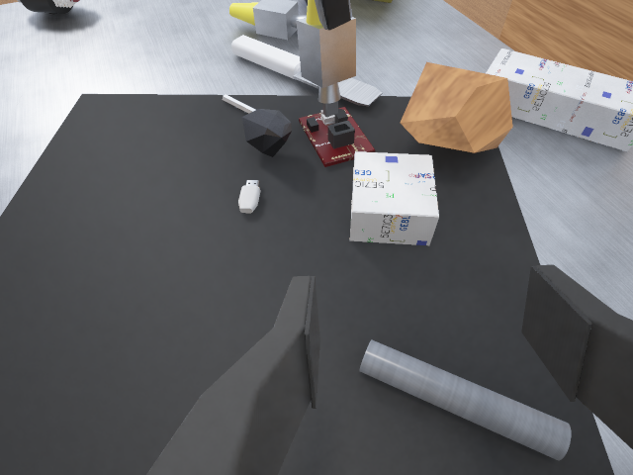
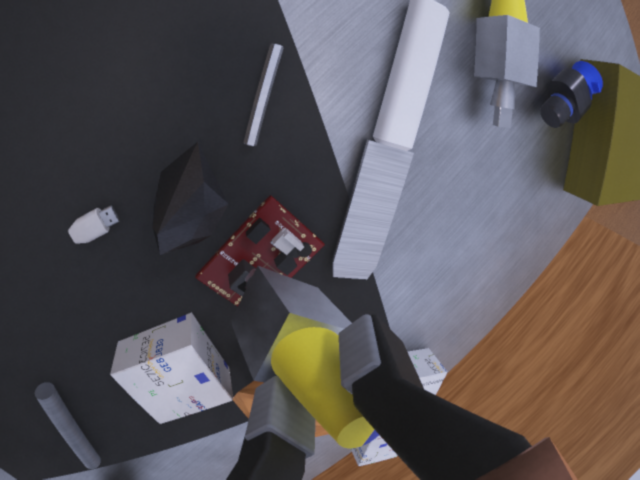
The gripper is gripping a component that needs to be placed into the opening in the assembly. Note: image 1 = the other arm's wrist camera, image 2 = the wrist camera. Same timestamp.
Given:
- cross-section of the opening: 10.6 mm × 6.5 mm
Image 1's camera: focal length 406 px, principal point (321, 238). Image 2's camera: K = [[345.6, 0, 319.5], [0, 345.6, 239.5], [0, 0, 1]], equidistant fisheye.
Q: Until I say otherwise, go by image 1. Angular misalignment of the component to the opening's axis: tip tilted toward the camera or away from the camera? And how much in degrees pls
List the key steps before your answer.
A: Tip at (330, 113)
50 mm back along its center line: (326, 34)
If it were straight, that would be at (330, 39)
The difference has a component of 6.5 px away from the camera
At about 0.85 px/mm, that's 6.5 / 0.85 = 7.6 mm
Its tail end leans asin(7.6 / 50) = 9° that way, so its tip points toward the camera
=> Toward, 9 degrees
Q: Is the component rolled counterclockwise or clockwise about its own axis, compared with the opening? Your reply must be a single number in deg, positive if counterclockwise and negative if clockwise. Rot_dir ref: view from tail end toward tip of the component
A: 15
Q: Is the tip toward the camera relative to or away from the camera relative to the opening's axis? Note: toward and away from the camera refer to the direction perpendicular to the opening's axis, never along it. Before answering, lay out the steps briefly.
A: Image 1: tip at (330, 113), opening at (341, 127)
Image 2: tip at (257, 277), opening at (250, 288)
Let g be the gap along the axis, d the offset away from image 1's camera, and s the offset to the right in image 1
s ≈ -7.8 mm
In image 1 it looks 8.8 mm out along the axis: 0.79 g + 0.61 d + 0.01 s = 8.8
In image 2 it looks 4.3 mm across the axis (right is positive): 0.97 d + 0.26 s = 4.3
Solving: g = 6.2 mm, d = 6.5 mm
=> Away
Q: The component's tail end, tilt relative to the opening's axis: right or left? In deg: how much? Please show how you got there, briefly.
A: Tip at (330, 113)
50 mm back along its center line: (326, 34)
If it were straight, that would be at (330, 39)
The difference has a component of 4.4 px left
At about 1.72 px/mm, that's 4.4 / 1.72 = 2.6 mm
Its tail end leans asin(2.6 / 50) = 3° that way, so its tip points right
=> Left, 3 degrees
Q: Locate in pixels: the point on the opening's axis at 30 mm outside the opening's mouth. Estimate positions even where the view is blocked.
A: (342, 87)
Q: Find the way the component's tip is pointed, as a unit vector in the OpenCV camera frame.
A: [0.06, 0.72, 0.69]
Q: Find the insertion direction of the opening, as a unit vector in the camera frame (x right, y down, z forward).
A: [0.01, 0.60, 0.80]
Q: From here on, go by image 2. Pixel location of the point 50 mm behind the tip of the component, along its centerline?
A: (299, 342)
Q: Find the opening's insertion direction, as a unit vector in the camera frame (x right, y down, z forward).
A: [-0.29, -0.42, 0.86]
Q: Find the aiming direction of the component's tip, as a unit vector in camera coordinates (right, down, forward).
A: [-0.41, -0.31, 0.86]
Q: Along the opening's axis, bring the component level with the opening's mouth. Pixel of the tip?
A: (255, 269)
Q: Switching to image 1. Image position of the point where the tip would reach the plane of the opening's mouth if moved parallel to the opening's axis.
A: (330, 121)
